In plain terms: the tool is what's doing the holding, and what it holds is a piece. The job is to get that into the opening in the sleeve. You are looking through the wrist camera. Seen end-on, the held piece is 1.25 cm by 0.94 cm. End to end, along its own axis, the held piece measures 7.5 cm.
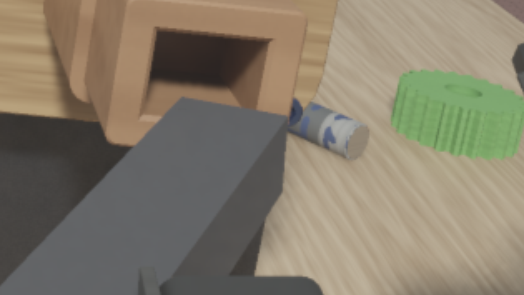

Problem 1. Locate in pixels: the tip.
[231, 144]
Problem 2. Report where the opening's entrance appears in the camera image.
[206, 79]
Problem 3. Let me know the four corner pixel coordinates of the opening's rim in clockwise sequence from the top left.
[157, 31], [270, 43], [254, 127], [143, 116]
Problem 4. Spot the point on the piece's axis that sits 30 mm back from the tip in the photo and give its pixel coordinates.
[143, 255]
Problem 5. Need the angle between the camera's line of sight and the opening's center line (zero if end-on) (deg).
24°
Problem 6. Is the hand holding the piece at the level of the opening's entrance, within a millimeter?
no
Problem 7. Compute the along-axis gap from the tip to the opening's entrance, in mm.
14.3 mm
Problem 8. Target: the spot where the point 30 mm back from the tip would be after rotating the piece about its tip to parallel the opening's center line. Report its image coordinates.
[307, 266]
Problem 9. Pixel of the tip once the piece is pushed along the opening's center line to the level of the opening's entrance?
[204, 99]
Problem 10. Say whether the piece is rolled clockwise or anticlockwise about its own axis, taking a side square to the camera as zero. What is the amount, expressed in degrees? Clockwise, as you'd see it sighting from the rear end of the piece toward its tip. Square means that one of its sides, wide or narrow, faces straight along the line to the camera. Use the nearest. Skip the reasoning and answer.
anticlockwise, 31°
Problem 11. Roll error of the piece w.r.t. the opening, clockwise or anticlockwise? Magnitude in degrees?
anticlockwise, 6°
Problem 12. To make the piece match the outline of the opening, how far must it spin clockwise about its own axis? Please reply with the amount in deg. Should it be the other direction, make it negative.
6
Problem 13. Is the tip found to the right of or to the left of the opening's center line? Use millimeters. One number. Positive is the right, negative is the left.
-0.2
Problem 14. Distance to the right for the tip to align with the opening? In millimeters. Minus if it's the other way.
0.2
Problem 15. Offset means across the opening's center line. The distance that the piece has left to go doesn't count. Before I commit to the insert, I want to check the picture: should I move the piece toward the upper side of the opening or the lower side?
Move it toward the upper side in the picture.
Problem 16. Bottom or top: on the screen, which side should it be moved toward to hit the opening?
top
